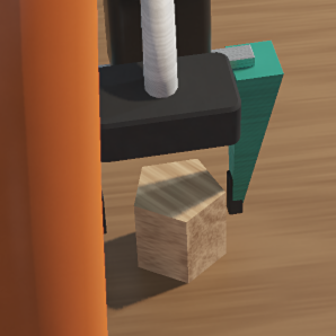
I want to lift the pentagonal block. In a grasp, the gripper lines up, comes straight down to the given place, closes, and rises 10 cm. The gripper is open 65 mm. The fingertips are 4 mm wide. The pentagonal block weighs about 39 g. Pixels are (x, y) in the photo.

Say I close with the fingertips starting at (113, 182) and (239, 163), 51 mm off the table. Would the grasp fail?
Yes.
